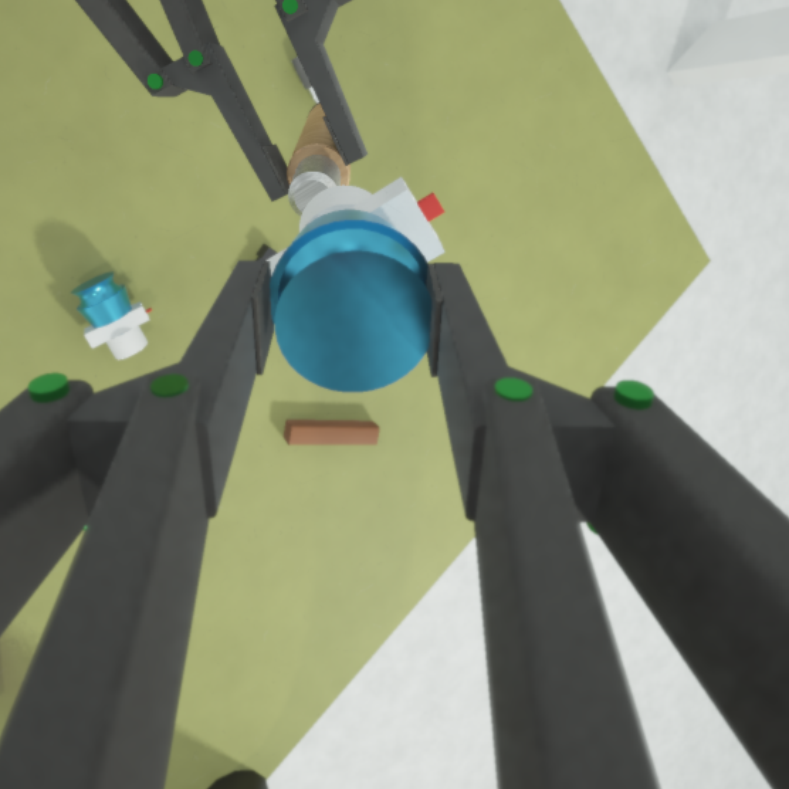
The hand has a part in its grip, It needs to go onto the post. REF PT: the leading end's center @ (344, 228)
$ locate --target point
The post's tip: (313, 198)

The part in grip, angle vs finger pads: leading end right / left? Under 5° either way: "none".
none

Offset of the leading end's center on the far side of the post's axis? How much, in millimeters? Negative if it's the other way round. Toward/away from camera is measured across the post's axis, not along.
-1.8

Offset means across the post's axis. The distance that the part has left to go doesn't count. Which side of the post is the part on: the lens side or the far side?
the lens side

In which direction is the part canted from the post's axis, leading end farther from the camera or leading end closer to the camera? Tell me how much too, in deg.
1° farther

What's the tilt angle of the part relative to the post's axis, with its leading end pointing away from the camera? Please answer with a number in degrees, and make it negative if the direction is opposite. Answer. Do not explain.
1

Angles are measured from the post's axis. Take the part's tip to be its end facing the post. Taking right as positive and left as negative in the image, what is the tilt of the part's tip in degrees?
-4°
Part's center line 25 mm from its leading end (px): (348, 267)
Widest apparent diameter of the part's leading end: 89 px
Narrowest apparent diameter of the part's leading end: 84 px
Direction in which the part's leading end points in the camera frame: [-0.06, -0.43, 0.90]
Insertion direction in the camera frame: [0.00, -0.44, 0.90]
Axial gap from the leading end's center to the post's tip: 26.2 mm
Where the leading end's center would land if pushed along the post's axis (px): (346, 197)
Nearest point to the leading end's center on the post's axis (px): (305, 229)
